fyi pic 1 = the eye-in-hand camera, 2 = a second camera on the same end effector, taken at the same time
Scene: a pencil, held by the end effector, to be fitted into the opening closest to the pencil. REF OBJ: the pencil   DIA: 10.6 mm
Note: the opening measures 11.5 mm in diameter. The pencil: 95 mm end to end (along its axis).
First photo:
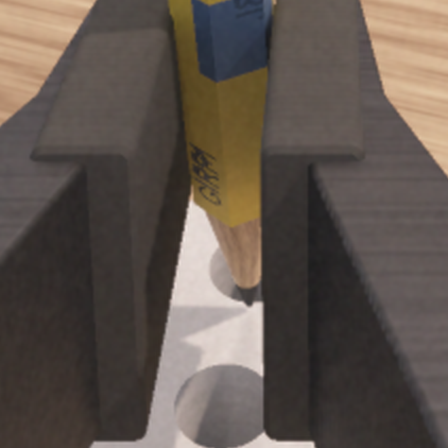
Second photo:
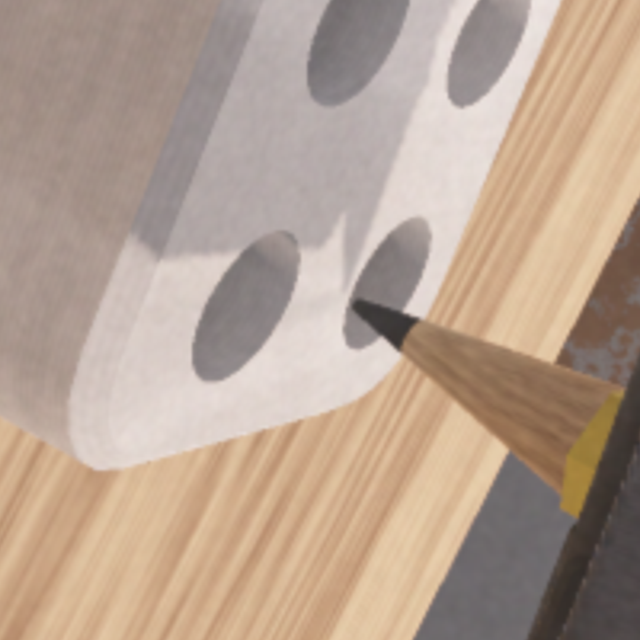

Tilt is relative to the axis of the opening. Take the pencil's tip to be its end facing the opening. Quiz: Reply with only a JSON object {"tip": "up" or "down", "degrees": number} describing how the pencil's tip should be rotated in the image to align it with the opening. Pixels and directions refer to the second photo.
{"tip": "down", "degrees": 2}

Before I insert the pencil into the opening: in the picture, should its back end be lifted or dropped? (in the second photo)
Lifted

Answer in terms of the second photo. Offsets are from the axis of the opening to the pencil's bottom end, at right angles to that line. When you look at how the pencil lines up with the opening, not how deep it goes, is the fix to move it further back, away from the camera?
Yes

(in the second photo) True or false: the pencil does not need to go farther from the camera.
False

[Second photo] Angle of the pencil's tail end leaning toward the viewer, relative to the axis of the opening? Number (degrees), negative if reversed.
7

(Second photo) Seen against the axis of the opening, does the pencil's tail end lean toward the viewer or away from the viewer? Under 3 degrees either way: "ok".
Toward
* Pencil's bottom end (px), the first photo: (249, 303)
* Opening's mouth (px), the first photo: (254, 266)
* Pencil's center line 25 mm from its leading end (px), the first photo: (237, 174)
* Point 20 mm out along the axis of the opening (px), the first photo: (249, 151)
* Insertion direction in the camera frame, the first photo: [0.00, 0.82, 0.57]
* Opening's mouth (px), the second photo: (388, 283)
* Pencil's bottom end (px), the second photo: (356, 304)
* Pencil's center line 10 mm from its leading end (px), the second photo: (462, 366)
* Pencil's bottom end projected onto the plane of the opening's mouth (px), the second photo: (342, 297)
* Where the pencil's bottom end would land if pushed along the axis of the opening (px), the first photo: (249, 310)
